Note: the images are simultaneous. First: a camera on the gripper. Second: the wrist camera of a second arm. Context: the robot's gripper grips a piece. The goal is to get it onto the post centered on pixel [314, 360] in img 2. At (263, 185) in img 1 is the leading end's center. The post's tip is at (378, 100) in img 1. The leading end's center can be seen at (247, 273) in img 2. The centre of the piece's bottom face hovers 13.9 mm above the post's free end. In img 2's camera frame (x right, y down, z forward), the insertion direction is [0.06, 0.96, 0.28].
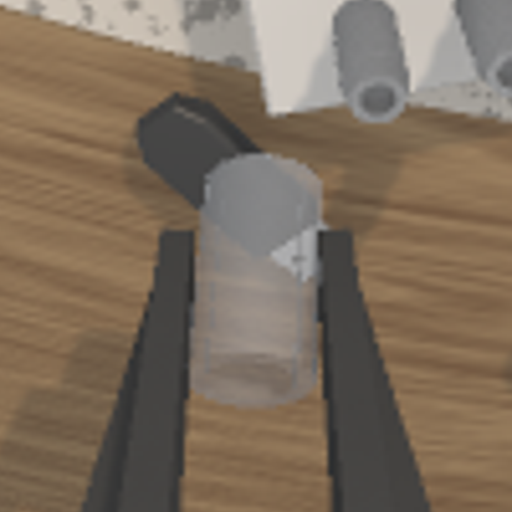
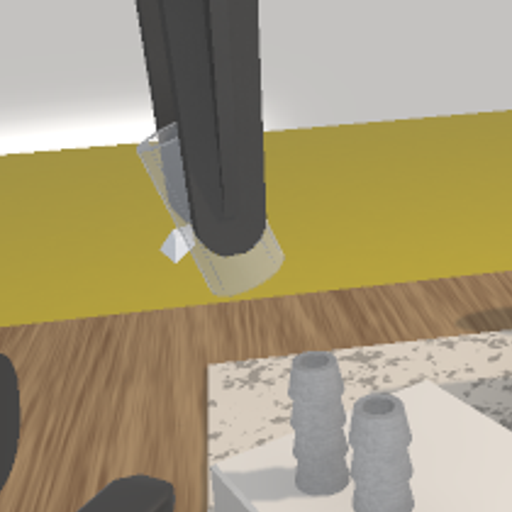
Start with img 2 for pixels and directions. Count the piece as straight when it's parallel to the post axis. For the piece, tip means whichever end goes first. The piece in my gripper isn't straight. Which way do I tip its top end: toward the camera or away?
Away from the camera.
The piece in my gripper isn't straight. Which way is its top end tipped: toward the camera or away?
Toward the camera.
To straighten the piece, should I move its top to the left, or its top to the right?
Top to the right
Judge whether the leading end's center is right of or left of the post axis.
Left
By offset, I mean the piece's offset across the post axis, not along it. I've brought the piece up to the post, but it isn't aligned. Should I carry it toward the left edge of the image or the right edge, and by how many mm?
The right edge, 12 mm
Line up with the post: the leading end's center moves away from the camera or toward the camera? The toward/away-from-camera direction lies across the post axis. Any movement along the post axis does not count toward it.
Toward
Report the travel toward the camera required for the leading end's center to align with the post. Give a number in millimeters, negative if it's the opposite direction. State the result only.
15
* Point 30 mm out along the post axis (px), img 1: (397, 205)
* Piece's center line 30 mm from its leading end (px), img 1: (252, 355)
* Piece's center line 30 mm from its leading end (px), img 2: (184, 149)
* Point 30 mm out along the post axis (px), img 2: (304, 218)
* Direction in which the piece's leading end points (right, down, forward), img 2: [0.39, 0.86, 0.34]
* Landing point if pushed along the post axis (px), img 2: (253, 333)
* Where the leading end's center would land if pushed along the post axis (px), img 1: (262, 138)
